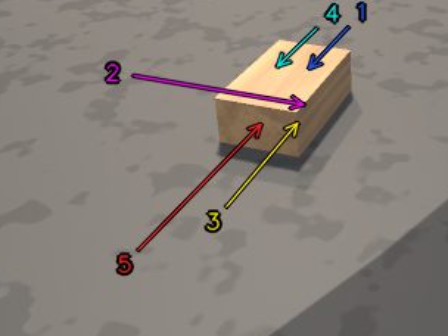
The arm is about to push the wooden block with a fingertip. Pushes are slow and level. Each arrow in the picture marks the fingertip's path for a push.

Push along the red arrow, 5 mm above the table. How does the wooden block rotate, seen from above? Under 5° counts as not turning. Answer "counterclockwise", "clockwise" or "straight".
straight
